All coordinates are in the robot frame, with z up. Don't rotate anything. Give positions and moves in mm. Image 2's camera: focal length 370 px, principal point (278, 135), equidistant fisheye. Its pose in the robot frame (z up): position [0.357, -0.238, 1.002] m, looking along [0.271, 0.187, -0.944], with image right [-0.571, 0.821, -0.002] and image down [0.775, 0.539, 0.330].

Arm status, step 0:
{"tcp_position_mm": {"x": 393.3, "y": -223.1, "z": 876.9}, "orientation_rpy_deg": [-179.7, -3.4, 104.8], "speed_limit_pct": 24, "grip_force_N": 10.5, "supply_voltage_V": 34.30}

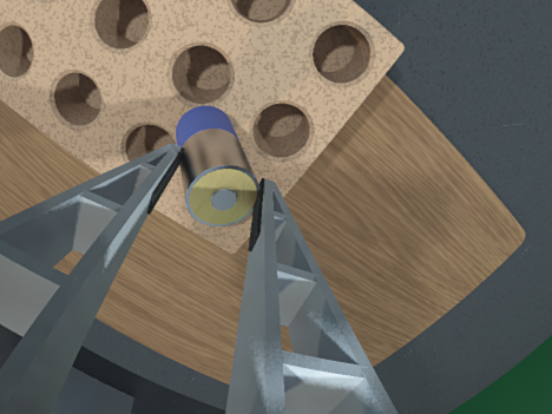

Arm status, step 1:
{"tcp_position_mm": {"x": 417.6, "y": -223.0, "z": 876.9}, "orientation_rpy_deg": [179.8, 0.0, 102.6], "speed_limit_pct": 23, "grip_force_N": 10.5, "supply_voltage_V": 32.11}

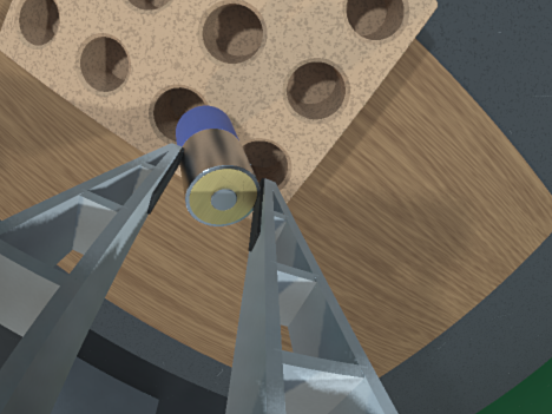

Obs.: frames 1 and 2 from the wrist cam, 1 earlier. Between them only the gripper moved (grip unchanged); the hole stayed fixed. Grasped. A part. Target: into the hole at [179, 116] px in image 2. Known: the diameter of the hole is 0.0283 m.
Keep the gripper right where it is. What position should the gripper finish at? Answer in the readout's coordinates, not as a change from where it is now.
{"x": 417.6, "y": -223.0, "z": 876.9}
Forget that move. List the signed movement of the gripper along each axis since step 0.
{"x": 24.3, "y": 0.1, "z": 0.0}
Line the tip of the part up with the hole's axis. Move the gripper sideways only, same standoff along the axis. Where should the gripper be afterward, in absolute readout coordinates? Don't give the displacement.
{"x": 423.3, "y": -237.1, "z": 876.9}
